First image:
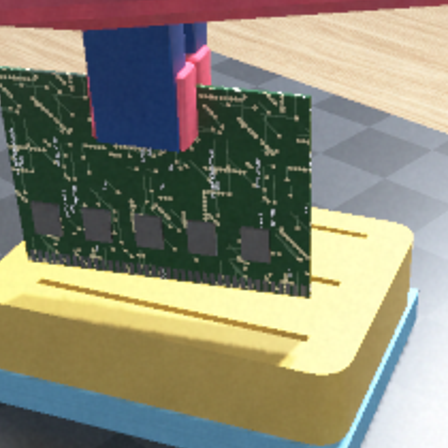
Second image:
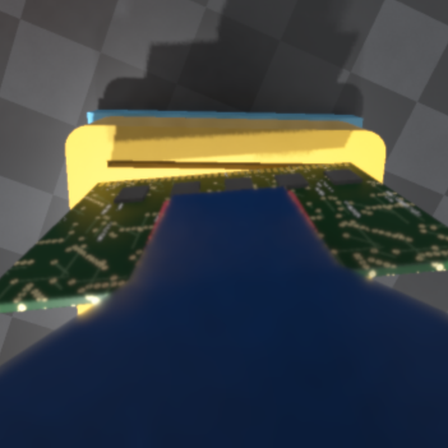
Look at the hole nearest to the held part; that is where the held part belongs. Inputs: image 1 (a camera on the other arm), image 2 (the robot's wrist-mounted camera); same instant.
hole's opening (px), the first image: (168, 308)
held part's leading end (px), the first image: (166, 278)
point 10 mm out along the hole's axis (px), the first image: (166, 277)
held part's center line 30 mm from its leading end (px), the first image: (156, 176)
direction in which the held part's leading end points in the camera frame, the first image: [0.00, 0.85, 0.53]
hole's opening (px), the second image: (225, 165)
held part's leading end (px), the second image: (226, 174)
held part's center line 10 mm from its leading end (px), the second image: (227, 184)
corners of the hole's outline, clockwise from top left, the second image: (109, 160), (338, 163), (337, 171), (109, 167)
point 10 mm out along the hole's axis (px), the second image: (226, 174)
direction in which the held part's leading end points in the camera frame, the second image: [-0.06, -0.21, 0.98]
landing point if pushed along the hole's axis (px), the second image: (225, 165)
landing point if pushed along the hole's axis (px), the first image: (168, 308)
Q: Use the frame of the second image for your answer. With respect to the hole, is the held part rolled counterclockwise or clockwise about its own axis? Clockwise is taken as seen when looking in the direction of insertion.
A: counterclockwise
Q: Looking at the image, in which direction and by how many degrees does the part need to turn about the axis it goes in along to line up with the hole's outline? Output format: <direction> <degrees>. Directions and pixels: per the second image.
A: clockwise 5
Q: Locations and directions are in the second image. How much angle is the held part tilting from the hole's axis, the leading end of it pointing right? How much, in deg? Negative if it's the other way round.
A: -1
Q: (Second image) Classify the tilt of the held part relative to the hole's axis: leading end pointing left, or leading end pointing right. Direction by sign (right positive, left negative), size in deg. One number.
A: -1
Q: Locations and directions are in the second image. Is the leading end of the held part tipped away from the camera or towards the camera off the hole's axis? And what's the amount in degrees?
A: 0°
